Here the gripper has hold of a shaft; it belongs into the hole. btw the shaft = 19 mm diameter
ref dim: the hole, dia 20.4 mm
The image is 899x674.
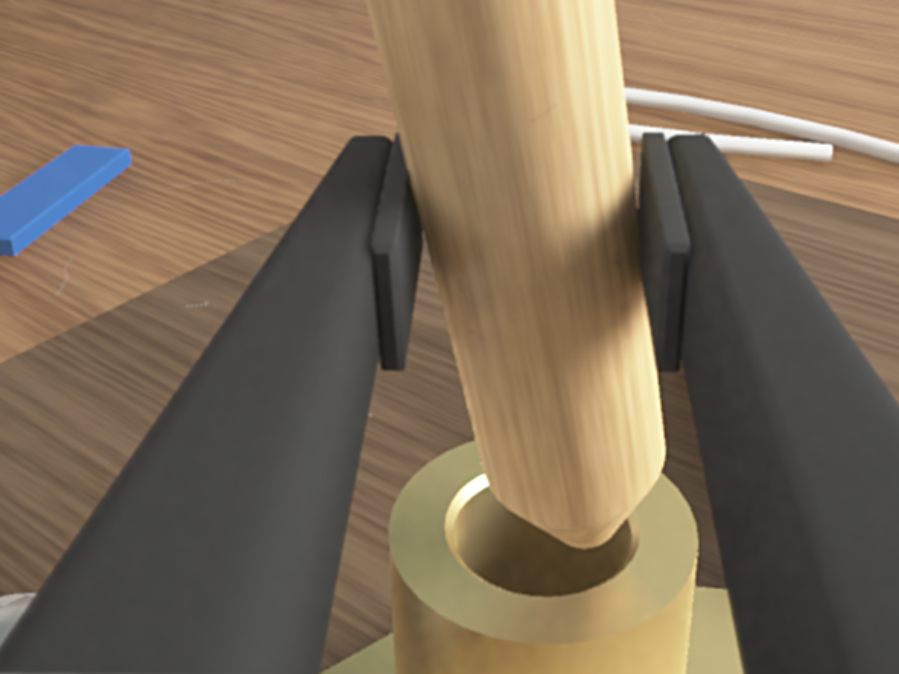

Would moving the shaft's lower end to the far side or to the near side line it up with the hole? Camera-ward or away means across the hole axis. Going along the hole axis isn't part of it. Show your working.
Tip at (585, 523), hole at (542, 524)
Gap along the axis ≈ 3.2 mm
Pushed straight in, it lands at (584, 545)
Its miss has a component of 18.6 px to the near side
Scale that way ≈ 6.14 px/mm
Offset = 18.6 / 6.14 = 3.0 mm
Final answer: Far side

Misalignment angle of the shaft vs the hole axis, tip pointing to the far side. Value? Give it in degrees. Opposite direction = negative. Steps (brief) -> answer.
If it were straight, the shaft would be seen about 49° from end-on
It's seen about 39° from end-on
Its top leans 49 - 39 = 10° to the near side, so its tip points to the far side
Final answer: 10

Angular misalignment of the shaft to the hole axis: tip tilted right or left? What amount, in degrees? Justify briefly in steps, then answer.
Tip at (585, 523)
50 mm back along its center line: (516, 140)
If it were straight, that would be at (605, 91)
The difference has a component of 86.3 px left
At about 11.39 px/mm, that's 86.3 / 11.39 = 7.6 mm
Its top leans asin(7.6 / 50) = 9° that way, so its tip points right
Final answer: 9° right

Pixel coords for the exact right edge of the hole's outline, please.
(632, 529)

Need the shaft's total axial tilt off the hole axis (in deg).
14
